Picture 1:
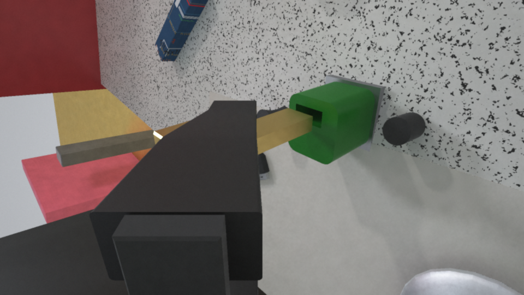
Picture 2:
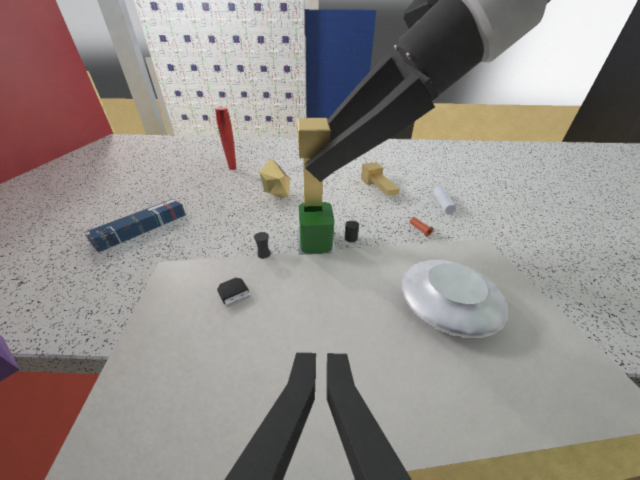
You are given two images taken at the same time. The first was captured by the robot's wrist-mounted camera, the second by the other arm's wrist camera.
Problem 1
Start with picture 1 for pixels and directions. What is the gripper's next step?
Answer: It's lined up and straight, so push it straight in.
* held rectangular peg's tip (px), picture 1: [299, 119]
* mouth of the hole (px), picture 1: [308, 115]
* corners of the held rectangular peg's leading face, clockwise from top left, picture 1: [288, 107], [312, 116], [311, 131], [287, 121]
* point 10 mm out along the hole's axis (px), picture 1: [298, 119]
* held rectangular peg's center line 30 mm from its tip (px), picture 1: [267, 131]
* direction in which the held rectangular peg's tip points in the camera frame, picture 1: [0.73, -0.31, 0.61]
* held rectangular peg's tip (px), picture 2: [313, 203]
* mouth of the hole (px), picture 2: [313, 208]
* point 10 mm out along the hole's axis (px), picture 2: [313, 202]
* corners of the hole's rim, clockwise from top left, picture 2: [303, 206], [322, 205], [323, 211], [304, 212]
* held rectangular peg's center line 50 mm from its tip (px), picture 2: [313, 165]
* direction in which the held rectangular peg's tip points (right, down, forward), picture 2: [-0.02, 0.72, 0.69]
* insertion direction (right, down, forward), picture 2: [-0.02, 0.72, 0.69]
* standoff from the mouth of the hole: 8.7 mm
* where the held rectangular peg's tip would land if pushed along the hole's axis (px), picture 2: [313, 209]
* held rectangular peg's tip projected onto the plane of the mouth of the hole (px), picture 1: [308, 115]
